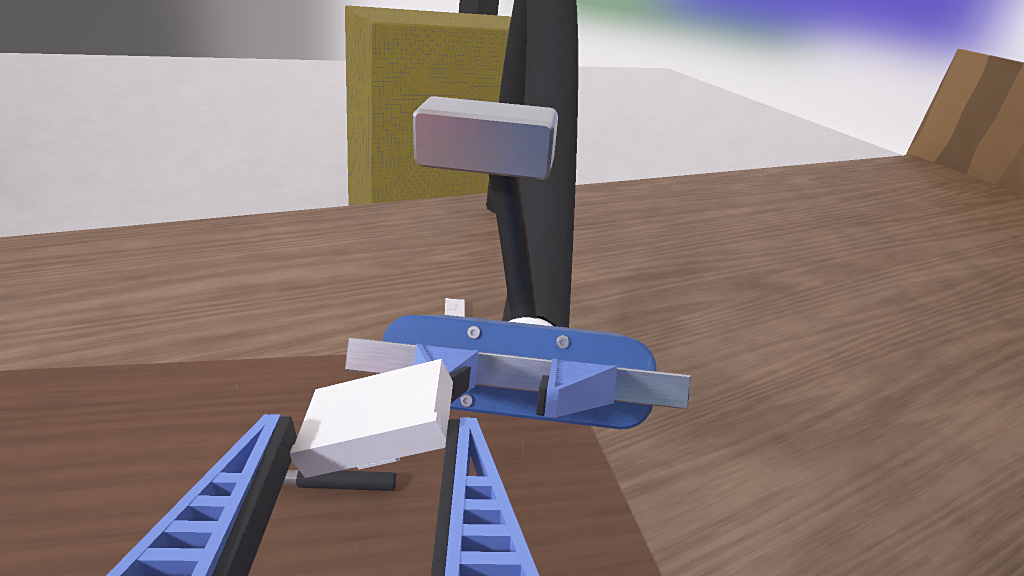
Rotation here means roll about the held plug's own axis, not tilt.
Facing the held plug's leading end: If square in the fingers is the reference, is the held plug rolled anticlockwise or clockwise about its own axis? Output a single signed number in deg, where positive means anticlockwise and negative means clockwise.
-18.8
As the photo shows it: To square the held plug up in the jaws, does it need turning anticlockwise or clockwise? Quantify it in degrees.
Clockwise, 18.8°
